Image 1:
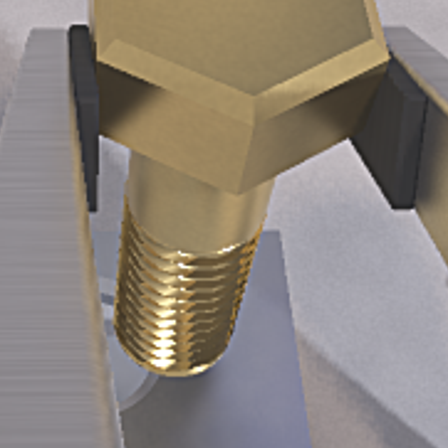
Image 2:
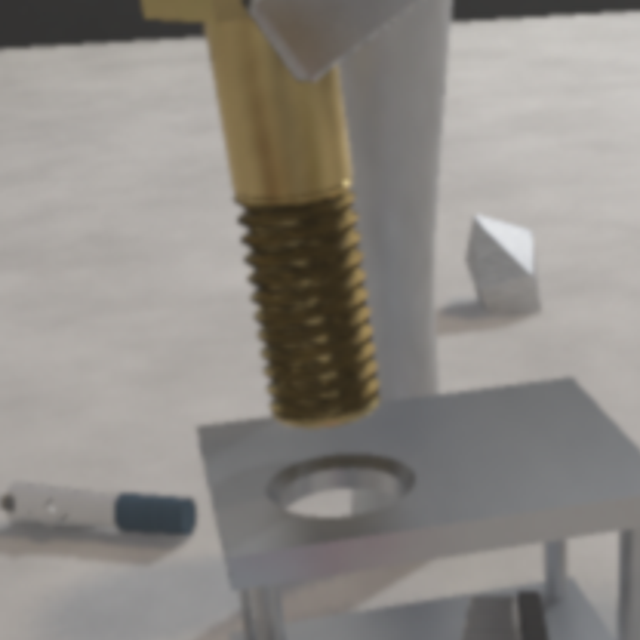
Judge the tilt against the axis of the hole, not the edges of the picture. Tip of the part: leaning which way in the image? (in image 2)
Right
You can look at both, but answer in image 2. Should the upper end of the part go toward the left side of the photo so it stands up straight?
No
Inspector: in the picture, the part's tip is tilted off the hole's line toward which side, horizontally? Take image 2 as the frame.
Right
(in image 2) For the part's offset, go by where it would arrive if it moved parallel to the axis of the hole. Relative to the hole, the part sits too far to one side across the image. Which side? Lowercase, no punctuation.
left
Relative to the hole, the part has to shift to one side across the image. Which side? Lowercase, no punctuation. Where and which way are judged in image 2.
right
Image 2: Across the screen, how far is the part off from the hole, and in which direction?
1 mm to the left
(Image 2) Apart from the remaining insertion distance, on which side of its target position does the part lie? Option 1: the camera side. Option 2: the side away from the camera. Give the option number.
2
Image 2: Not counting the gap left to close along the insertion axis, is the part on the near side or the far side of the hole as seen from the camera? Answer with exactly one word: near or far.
far
